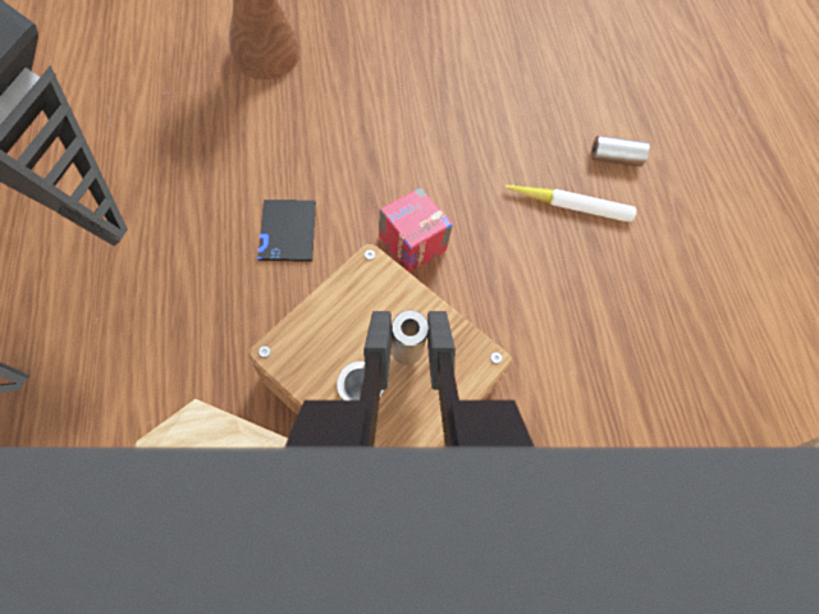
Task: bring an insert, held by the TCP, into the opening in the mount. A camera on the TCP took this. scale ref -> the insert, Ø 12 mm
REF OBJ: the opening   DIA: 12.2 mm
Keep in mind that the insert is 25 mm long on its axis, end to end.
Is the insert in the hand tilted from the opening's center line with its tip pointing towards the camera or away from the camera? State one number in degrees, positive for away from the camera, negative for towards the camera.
+5
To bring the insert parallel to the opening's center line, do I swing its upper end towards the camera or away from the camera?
Away
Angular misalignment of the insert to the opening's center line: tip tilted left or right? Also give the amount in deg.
1° right
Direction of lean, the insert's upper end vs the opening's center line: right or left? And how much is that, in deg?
1° left
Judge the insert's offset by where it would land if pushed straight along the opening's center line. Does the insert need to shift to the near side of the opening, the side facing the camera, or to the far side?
near
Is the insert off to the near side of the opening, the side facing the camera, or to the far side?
far
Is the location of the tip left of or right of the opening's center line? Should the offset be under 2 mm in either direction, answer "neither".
Right
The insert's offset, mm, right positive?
15.6 mm
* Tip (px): (406, 349)
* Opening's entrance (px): (360, 383)
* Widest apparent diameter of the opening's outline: 34 px
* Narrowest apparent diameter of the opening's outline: 33 px
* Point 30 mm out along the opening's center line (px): (359, 353)
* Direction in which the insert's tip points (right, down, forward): [-0.05, 0.35, 0.94]
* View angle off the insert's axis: 16°
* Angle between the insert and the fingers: 36°
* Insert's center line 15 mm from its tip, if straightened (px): (409, 333)
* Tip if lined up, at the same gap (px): (360, 379)
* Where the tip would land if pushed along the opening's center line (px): (406, 352)
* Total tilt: 5°
